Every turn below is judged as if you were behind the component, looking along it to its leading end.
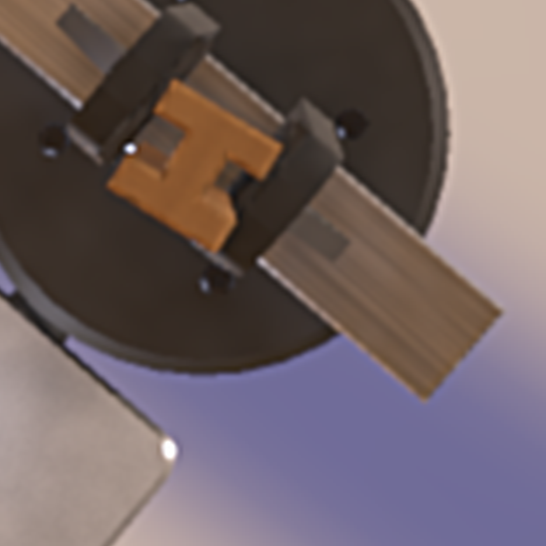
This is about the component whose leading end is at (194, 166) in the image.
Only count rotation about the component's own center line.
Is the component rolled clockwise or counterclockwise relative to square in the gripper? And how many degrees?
clockwise, 8.7°

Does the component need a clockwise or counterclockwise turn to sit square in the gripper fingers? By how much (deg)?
counterclockwise, 8.7°

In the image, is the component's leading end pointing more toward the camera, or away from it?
toward
